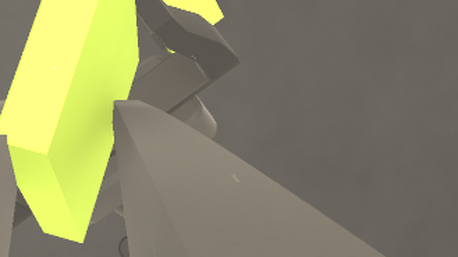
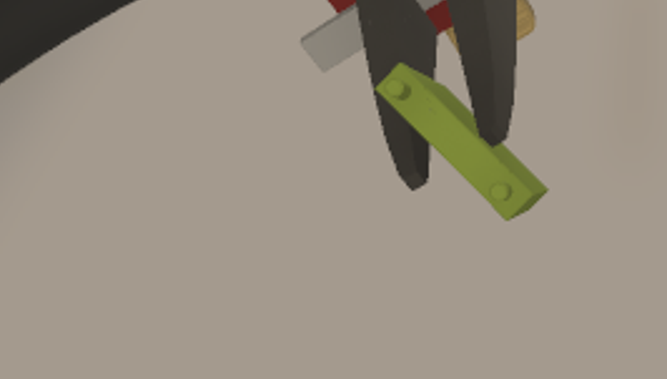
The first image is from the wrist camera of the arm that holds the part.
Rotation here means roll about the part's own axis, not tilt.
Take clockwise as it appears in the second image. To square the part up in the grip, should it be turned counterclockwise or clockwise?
Clockwise
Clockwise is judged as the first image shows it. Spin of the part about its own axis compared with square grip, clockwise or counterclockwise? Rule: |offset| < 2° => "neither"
Clockwise
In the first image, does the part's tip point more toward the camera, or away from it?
Away
